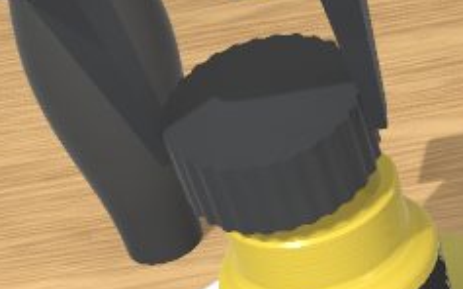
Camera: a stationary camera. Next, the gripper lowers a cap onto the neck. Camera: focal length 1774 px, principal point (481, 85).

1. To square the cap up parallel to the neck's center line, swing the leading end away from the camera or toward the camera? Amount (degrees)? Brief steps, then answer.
Leading end at (283, 163)
20 mm back along its center line: (265, 112)
If it were straight, that would be at (266, 106)
The difference has a component of 5.1 px toward the camera
At about 1.7 px/mm, that's 5.1 / 1.7 = 3.0 mm
Its tail end leans asin(3.0 / 20) = 9° that way, so its leading end points away from the camera
=> 9 deg toward

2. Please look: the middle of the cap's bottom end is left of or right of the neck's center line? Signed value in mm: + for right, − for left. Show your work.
Leading end at (283, 163), neck at (308, 190)
Gap along the axis ≈ 10.8 mm
Pushed straight on, it lands at (292, 193)
Its miss has a component of 16.6 px left
Scale that way ≈ 3.4 px/mm
Offset = 16.6 / 3.4 = 4.9 mm
=> -4.9

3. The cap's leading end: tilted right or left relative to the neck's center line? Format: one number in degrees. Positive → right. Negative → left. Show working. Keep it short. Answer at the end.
Leading end at (283, 163)
20 mm back along its center line: (265, 112)
If it were straight, that would be at (266, 106)
The difference has a component of 2.6 px left
At about 3.51 px/mm, that's 2.6 / 3.51 = 0.7 mm
Its tail end leans asin(0.7 / 20) = 2° that way, so its leading end points right
=> 2
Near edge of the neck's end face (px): (322, 236)
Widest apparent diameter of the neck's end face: 174 px
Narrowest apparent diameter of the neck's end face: 92 px
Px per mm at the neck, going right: 3.4
